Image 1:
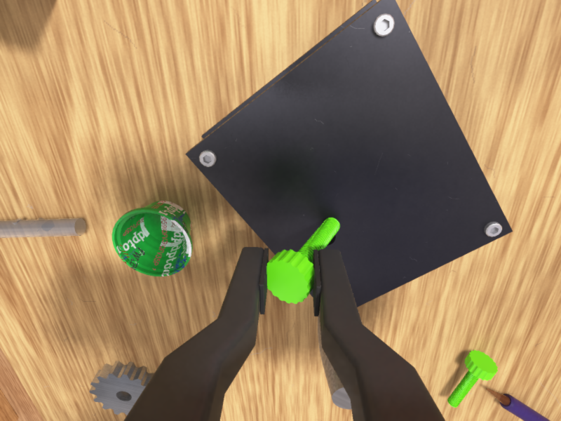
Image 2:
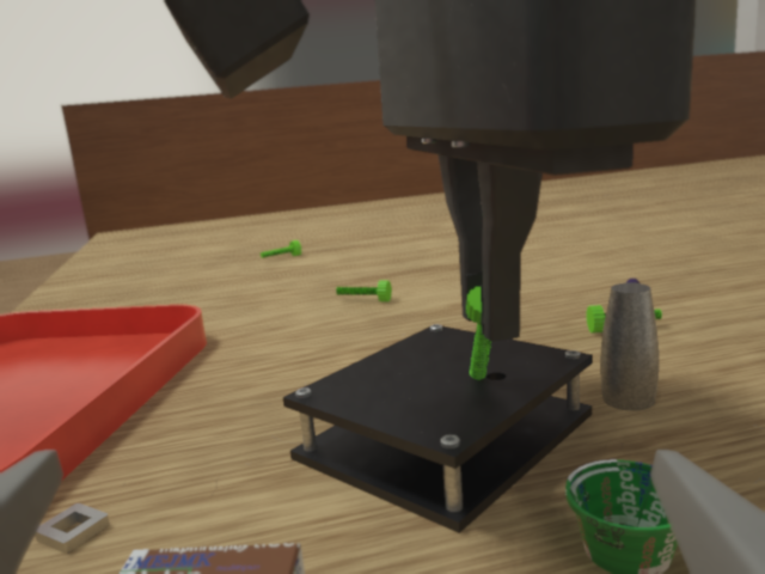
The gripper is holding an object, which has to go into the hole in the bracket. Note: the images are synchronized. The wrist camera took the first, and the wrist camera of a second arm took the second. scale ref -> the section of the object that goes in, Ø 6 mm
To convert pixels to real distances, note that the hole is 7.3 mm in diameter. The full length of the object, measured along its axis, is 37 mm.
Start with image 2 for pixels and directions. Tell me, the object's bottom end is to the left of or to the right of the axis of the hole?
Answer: Left
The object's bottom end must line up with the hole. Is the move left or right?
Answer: Right
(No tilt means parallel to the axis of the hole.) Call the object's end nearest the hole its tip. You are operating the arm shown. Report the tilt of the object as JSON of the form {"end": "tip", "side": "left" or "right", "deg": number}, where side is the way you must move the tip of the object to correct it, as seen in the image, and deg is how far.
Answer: {"end": "tip", "side": "right", "deg": 8.0}
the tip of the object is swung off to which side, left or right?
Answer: left
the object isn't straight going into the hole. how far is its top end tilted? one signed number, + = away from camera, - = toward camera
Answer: -24.9°
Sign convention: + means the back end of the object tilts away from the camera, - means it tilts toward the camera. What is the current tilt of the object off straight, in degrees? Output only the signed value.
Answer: -24.9
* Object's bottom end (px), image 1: [332, 224]
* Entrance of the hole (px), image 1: [325, 237]
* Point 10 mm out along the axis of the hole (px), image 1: [328, 252]
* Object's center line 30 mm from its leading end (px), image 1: [295, 269]
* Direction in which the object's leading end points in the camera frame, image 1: [0.48, -0.41, 0.78]
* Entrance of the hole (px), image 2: [496, 376]
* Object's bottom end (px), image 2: [477, 373]
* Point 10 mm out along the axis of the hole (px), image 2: [495, 350]
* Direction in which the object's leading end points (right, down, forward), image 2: [-0.01, 0.75, 0.66]
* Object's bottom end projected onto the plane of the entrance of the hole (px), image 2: [477, 377]
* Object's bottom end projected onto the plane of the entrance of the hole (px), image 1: [332, 222]
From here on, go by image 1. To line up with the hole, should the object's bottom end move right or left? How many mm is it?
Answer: Left, 3.1 mm
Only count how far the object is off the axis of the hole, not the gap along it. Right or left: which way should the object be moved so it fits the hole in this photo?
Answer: left
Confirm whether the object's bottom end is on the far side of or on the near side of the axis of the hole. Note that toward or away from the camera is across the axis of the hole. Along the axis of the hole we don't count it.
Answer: Near side
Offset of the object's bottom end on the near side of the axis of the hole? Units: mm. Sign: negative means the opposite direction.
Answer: 5.9
